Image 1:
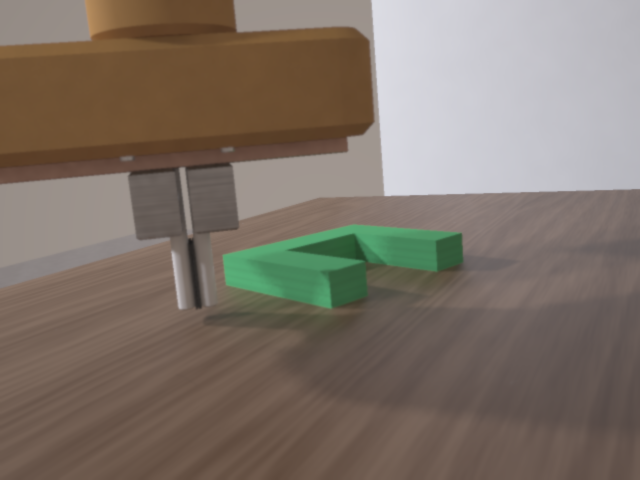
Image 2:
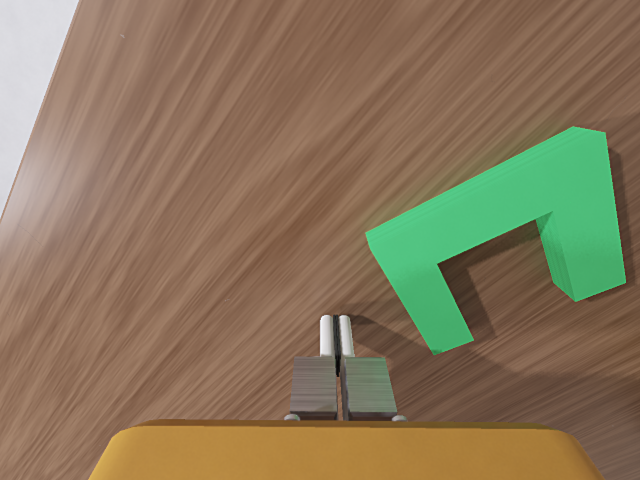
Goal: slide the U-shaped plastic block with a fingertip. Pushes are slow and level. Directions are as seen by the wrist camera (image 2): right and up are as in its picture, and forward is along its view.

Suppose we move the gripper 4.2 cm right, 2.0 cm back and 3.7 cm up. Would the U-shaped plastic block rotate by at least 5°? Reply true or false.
true

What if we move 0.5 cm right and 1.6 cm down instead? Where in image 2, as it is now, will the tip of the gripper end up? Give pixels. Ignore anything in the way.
[345, 355]
